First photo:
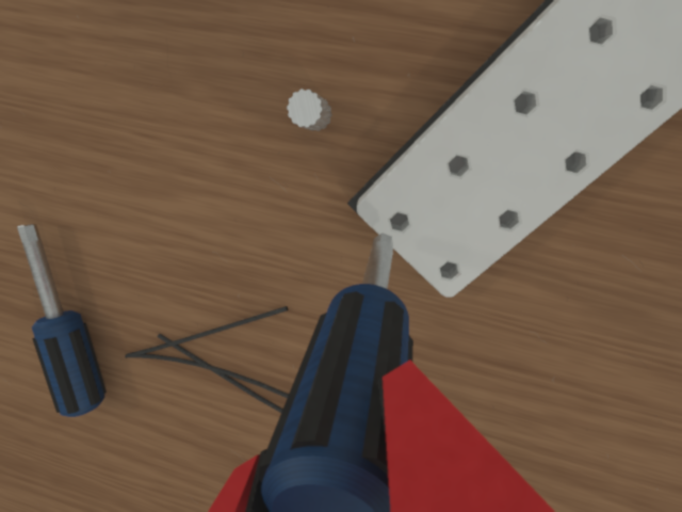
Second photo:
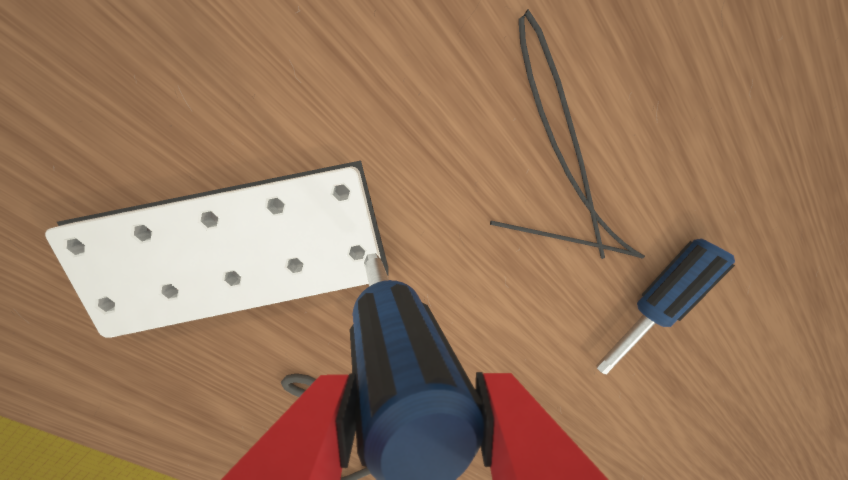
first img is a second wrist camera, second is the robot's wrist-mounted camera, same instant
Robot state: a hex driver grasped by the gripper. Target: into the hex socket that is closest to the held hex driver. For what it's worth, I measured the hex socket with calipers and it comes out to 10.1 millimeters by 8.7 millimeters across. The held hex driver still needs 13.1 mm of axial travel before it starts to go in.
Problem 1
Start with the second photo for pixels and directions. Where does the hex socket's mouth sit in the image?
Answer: (356, 253)
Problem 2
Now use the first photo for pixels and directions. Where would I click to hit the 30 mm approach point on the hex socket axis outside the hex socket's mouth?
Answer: (405, 241)
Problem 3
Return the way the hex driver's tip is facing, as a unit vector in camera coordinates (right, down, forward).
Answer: [0.17, -0.44, 0.88]
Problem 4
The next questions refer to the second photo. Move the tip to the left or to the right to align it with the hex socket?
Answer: Left
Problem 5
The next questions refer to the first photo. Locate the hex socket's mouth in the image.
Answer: (399, 222)
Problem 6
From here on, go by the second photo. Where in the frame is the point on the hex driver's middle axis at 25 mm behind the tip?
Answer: (377, 276)
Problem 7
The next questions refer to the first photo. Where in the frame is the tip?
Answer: (383, 241)
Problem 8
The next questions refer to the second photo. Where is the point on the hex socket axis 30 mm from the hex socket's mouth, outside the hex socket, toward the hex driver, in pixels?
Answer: (350, 272)
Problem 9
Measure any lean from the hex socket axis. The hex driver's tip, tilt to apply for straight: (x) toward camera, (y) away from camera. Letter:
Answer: x
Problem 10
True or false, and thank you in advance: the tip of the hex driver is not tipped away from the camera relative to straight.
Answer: False
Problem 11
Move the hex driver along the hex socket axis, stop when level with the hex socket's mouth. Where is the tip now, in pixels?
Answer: (373, 252)
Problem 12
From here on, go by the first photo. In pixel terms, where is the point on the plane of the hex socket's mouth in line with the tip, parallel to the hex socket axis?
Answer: (382, 233)
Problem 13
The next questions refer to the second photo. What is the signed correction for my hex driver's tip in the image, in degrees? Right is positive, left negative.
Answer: 8°
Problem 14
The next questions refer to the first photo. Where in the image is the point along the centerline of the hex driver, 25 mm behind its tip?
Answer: (378, 266)
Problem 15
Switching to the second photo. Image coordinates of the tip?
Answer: (372, 260)
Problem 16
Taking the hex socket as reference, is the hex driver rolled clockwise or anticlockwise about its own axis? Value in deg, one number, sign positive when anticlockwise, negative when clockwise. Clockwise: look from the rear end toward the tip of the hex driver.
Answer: -6
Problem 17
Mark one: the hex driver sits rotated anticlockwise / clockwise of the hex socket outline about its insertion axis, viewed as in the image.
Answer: clockwise
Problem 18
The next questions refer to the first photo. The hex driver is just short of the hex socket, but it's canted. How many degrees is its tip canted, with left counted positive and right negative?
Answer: -8°
